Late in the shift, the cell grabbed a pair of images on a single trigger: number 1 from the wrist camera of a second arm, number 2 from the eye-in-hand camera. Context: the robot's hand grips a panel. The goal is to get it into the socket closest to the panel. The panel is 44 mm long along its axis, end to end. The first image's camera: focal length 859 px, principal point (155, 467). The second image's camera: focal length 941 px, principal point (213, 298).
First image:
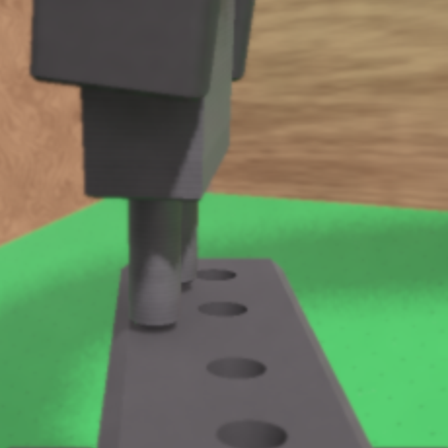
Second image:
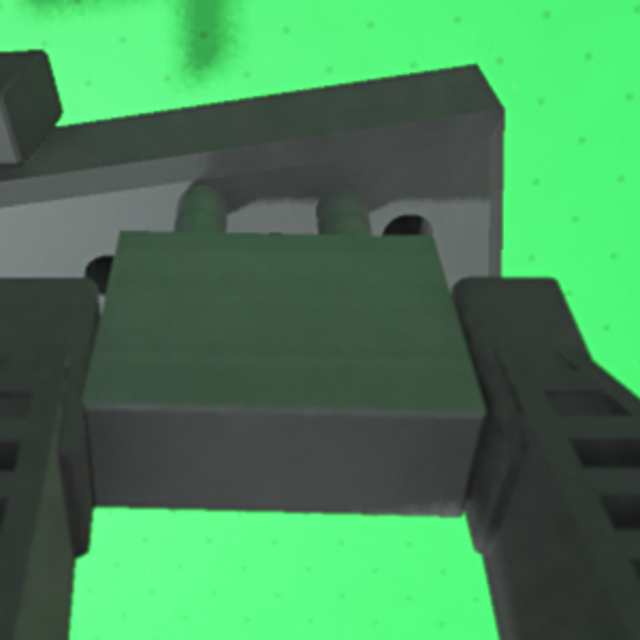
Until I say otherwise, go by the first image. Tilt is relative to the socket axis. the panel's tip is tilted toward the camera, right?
no
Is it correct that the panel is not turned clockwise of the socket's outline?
No
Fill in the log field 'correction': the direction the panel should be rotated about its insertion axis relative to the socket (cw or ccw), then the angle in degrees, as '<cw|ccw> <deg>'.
ccw 9
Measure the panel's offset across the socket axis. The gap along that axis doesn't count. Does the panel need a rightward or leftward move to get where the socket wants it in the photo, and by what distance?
Rightward, 7.1 mm
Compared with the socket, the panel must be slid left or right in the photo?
Right
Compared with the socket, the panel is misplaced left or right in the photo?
Left
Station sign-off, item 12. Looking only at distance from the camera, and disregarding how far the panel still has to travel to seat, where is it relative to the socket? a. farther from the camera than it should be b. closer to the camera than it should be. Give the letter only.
b
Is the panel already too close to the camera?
Yes
